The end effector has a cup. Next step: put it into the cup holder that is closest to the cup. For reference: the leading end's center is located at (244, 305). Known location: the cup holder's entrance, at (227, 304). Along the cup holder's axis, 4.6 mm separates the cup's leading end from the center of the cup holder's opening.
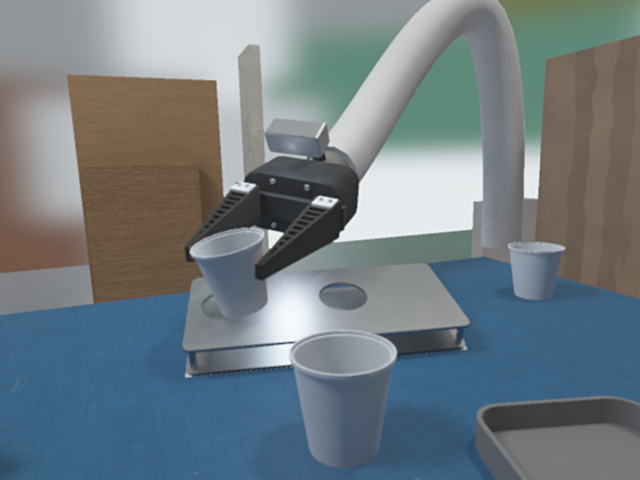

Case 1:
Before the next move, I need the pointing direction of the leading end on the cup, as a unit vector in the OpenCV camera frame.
[0.18, 0.92, 0.34]
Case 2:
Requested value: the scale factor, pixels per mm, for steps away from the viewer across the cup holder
0.8
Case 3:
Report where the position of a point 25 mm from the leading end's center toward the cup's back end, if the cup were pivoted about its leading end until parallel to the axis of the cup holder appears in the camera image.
(243, 277)
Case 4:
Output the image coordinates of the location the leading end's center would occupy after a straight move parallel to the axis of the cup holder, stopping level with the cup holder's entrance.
(245, 310)
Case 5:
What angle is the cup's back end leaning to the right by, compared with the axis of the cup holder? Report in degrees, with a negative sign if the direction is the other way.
-10.4
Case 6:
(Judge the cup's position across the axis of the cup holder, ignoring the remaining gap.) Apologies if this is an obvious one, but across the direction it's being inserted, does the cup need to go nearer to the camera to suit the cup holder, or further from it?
further
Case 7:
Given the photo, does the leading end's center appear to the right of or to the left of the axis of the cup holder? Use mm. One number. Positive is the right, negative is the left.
13.0
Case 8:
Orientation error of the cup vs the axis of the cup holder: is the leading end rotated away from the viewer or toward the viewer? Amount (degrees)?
9.9 degrees toward
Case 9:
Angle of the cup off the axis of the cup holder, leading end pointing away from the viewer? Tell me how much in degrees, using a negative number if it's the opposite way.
-9.9
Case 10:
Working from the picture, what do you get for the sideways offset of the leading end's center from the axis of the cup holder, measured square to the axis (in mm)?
16.0
